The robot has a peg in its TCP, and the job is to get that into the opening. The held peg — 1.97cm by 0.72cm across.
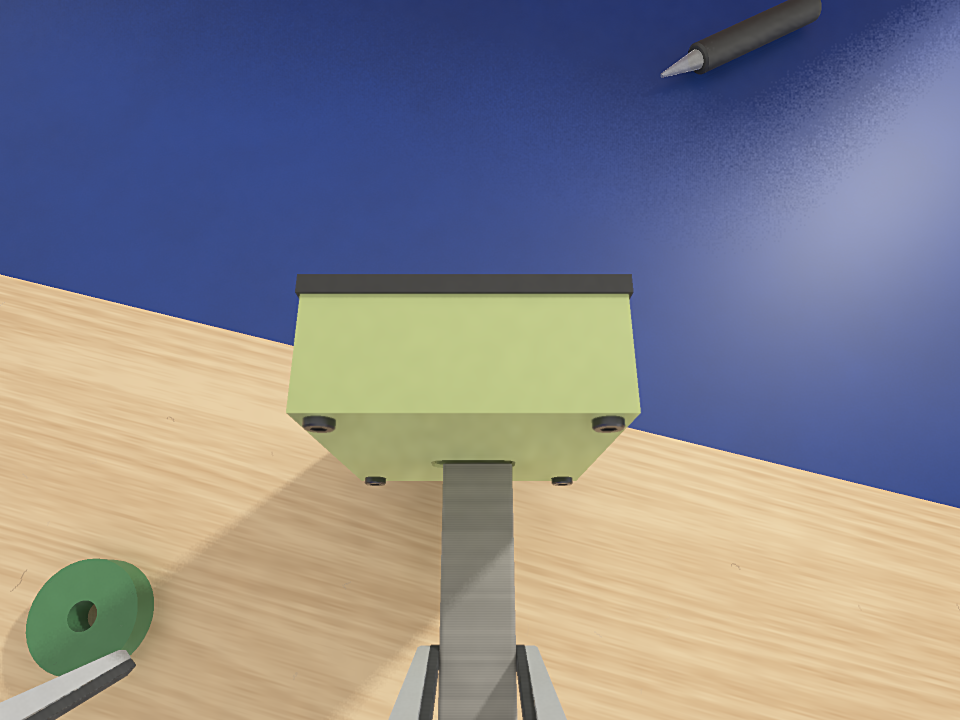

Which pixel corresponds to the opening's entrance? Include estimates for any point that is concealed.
(473, 464)
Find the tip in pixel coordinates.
(477, 464)
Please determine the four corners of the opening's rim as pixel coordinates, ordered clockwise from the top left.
(433, 460), (513, 460), (511, 467), (435, 467)
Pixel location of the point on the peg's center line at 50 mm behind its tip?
(477, 658)
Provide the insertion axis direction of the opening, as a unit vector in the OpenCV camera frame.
[0.00, -0.93, 0.36]
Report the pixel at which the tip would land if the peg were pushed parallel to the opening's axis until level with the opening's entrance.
(477, 464)
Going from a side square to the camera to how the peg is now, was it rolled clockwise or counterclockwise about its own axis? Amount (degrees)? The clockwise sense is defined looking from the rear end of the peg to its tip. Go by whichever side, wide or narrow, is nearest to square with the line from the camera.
0.0°
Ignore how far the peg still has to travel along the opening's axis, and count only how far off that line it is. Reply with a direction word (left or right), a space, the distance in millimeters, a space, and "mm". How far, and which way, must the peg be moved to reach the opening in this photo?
left 1.2 mm
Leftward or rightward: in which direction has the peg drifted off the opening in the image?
Rightward
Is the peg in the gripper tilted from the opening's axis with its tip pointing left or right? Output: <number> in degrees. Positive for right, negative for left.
0.0
